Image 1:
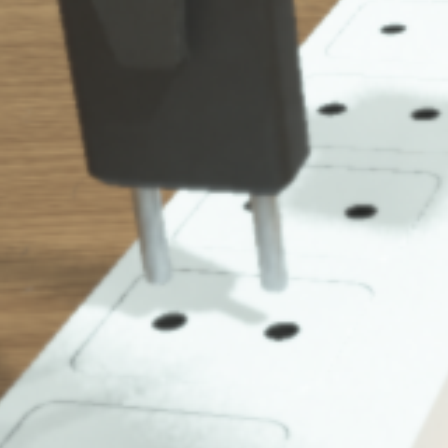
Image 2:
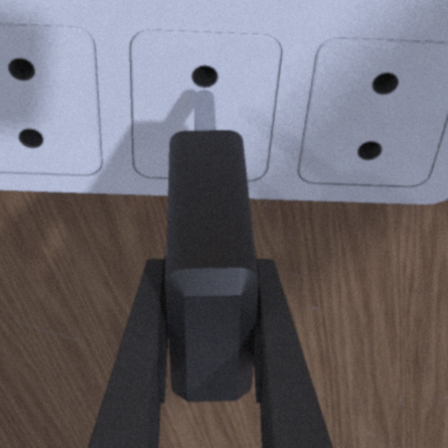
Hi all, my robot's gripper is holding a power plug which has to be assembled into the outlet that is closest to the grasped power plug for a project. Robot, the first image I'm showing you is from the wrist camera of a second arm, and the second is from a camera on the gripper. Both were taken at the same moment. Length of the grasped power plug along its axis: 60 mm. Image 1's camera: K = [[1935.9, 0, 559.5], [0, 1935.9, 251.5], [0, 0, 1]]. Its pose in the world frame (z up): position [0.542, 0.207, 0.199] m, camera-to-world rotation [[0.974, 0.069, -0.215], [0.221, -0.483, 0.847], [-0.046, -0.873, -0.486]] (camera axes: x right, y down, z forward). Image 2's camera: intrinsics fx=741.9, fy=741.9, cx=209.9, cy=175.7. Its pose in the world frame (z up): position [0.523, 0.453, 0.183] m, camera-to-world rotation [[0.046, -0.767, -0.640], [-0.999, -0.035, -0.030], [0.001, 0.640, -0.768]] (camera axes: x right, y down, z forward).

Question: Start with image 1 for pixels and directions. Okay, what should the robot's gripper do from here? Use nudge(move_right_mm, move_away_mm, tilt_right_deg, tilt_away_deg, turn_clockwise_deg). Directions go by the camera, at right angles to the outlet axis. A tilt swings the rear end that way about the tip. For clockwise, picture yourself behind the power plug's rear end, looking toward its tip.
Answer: nudge(0.3, 0.2, 0, 2, 3)
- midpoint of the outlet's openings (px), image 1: [225, 326]
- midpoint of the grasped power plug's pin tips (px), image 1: [217, 283]
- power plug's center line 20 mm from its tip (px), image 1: [200, 170]
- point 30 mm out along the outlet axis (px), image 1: [199, 156]
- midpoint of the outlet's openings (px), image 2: [203, 111]
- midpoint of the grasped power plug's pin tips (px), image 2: [204, 133]
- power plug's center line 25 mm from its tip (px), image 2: [207, 207]
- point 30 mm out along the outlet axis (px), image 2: [202, 198]
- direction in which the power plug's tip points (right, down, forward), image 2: [-0.03, -0.62, 0.78]
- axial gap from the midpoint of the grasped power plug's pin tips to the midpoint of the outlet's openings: 8.1 mm
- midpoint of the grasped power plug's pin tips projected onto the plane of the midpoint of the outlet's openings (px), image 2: [204, 112]
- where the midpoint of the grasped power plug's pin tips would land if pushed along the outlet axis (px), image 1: [223, 327]
